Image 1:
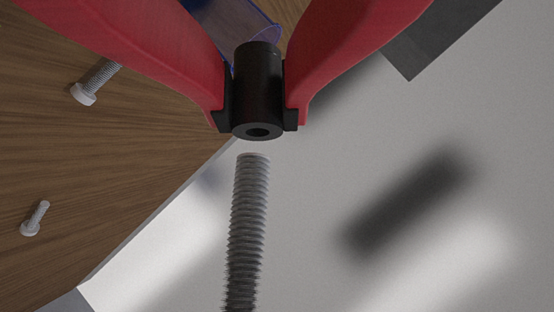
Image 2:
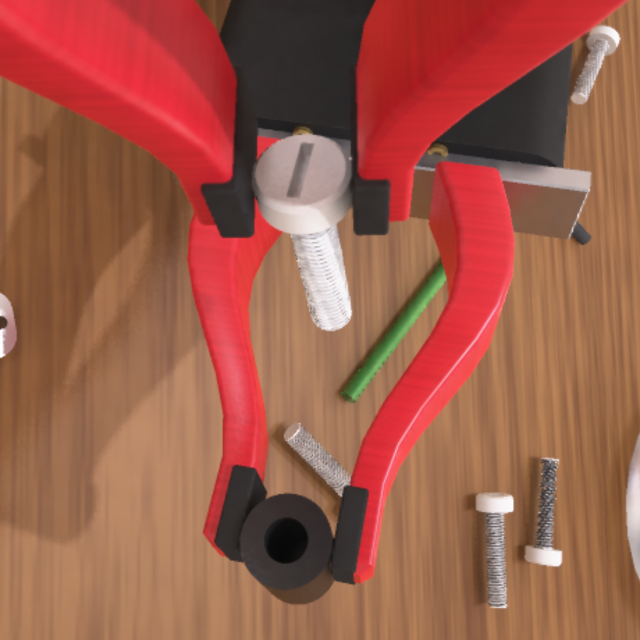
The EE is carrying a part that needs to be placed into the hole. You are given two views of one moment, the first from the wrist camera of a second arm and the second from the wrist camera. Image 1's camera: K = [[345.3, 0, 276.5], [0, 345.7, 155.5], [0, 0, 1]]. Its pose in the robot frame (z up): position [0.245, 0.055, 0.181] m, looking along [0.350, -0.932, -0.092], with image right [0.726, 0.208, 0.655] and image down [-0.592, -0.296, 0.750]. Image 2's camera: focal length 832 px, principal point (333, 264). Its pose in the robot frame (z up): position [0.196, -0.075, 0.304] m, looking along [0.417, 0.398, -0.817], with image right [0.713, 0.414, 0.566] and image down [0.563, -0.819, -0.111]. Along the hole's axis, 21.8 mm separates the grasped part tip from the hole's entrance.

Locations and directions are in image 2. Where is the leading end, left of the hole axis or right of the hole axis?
right

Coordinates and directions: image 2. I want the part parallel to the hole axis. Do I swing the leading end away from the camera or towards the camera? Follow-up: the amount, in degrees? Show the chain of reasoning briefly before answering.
Leading end at (331, 313)
30 mm back along its center line: (312, 224)
If it were straight, that would be at (323, 238)
The difference has a component of 17.3 px away from the camera
At about 5.38 px/mm, that's 17.3 / 5.38 = 3.2 mm
Its back end leans asin(3.2 / 30) = 6° that way, so its leading end points towards the camera
Answer: away, 6°

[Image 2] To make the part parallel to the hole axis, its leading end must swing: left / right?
left

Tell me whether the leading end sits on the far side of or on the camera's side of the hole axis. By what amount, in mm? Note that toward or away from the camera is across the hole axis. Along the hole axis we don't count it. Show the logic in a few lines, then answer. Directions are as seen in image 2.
Image 2: leading end at (331, 313), hole at (286, 540)
Image 1: leading end at (253, 158), hole at (257, 132)
Let g be the gap along the axis, d the offset away from image 2's camera, and s the offset to the right in image 2
s ≈ 19.3 mm
In image 2 it looks 30.7 mm out along the axis: 0.18 g + 0.93 d - 0.31 s = 30.7
In image 1 it looks 5.8 mm out along the axis: 0.93 g - 0.31 d - 0.18 s = 5.8
Solving: g = 21.7 mm, d = 35.2 mm
Answer: far side, 35.2 mm
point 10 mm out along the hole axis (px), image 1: (257, 159)
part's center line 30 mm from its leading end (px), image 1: (240, 303)
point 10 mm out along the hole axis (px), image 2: (280, 531)
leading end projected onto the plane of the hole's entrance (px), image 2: (336, 354)
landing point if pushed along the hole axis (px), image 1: (254, 73)

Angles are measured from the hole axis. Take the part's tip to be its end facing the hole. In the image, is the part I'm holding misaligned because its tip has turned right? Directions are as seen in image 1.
Yes

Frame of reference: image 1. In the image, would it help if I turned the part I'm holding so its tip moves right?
No
